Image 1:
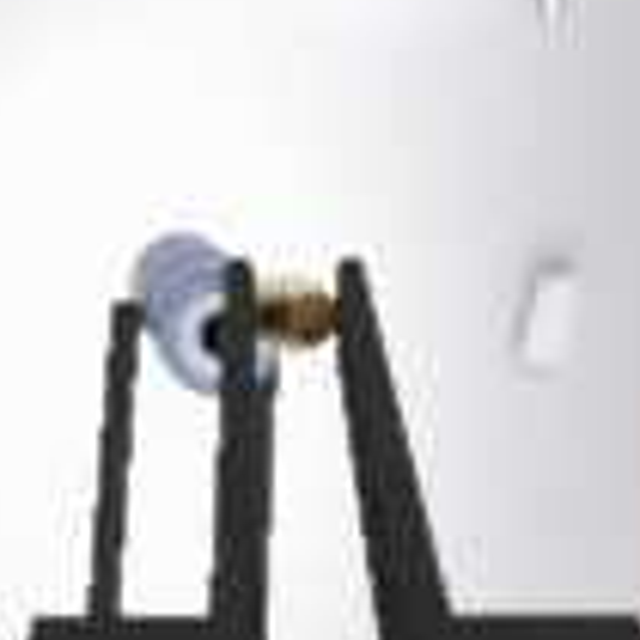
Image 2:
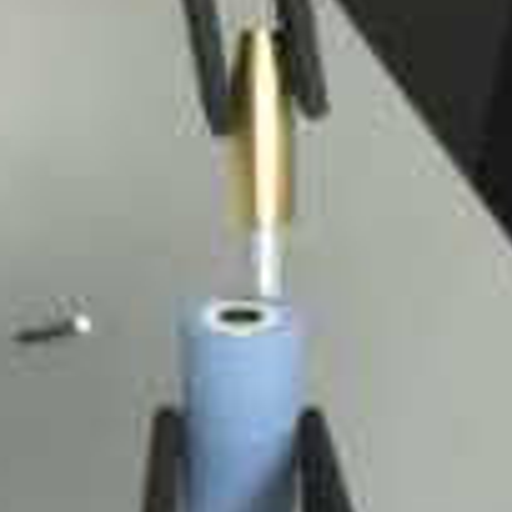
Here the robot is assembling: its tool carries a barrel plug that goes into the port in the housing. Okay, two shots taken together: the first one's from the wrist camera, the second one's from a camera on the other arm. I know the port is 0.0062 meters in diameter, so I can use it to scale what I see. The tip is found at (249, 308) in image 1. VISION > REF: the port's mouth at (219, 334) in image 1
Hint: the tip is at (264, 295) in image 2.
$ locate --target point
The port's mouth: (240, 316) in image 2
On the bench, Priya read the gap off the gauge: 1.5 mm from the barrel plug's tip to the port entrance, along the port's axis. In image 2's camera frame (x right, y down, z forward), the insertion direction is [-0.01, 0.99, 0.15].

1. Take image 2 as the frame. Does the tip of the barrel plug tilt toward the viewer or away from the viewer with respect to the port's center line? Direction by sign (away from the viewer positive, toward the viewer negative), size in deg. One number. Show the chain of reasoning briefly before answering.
If it were straight, the barrel plug would be seen about 68° from end-on
It's seen about 78° from end-on
Its tail end leans 78 - 68 = 10° away from the viewer, so its tip points toward the viewer
So: -10
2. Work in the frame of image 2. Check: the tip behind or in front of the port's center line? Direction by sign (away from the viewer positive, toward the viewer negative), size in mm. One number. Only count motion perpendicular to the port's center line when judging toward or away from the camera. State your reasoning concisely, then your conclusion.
Image 2: tip at (264, 295), port at (240, 316)
Image 1: tip at (249, 308), port at (219, 334)
Let g be the gap along the axis, d the offset away from image 2's camera, and s the offset to the right in image 2
s ≈ 3.3 mm
In image 2 it looks 2.9 mm out along the axis: 0.92 g + 0.39 d = 2.9
In image 1 it looks 0.0 mm out along the axis: 0.28 g - 0.67 d + 0.69 s = 0.0
Solving: g = 1.5 mm, d = 4.0 mm
So: 4.0
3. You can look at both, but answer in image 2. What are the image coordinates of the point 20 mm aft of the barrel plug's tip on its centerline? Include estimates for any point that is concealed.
(262, 155)
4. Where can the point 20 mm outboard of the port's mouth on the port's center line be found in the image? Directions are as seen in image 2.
(242, 177)
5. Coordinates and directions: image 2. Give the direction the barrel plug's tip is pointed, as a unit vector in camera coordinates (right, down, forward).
[0.01, 1.00, -0.02]
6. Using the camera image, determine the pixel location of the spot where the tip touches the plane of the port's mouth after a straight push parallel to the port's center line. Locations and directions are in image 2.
(263, 305)
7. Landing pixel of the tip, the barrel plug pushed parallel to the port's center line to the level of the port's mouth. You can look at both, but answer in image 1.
(247, 306)
